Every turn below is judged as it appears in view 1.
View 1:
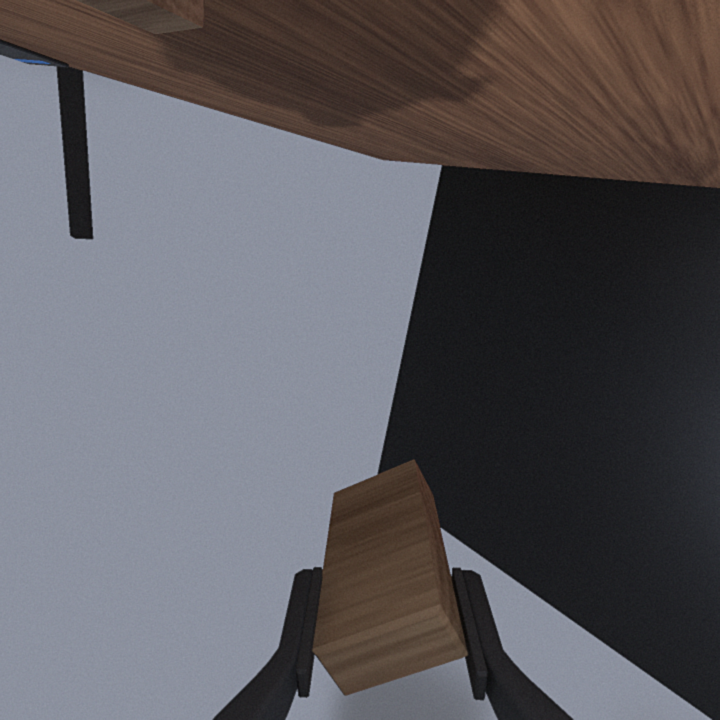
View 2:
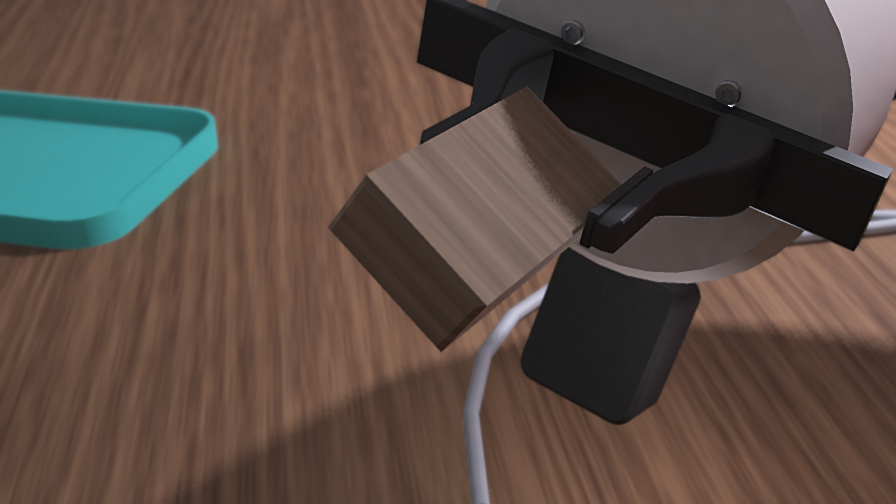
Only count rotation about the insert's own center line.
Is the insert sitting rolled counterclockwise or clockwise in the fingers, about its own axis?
counterclockwise
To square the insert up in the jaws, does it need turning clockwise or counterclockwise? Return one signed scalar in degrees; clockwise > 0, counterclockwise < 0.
+25.4
